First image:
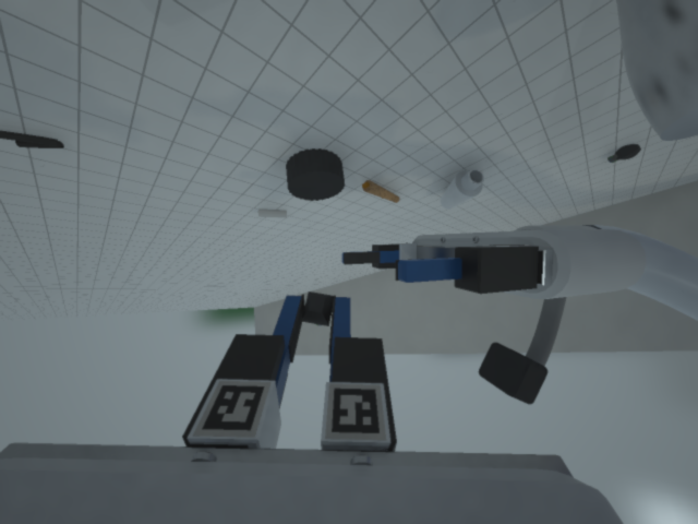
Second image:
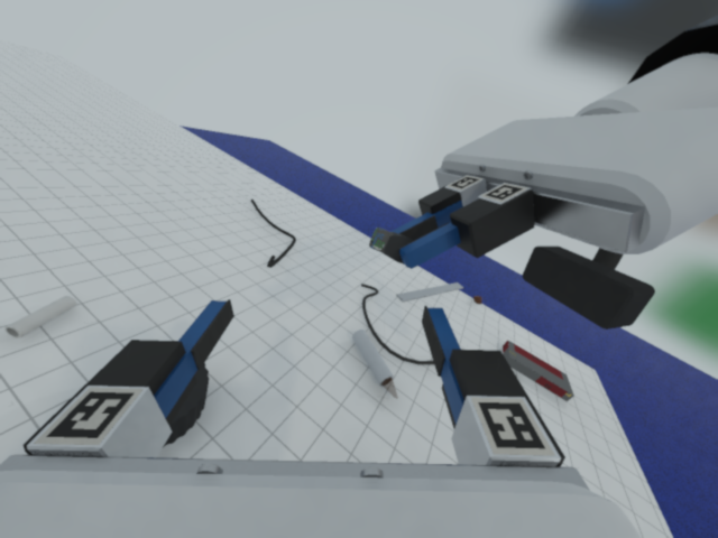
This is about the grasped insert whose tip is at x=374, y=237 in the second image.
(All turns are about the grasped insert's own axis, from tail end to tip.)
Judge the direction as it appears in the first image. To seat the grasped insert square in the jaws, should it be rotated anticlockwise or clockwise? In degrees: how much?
Anticlockwise, 8°
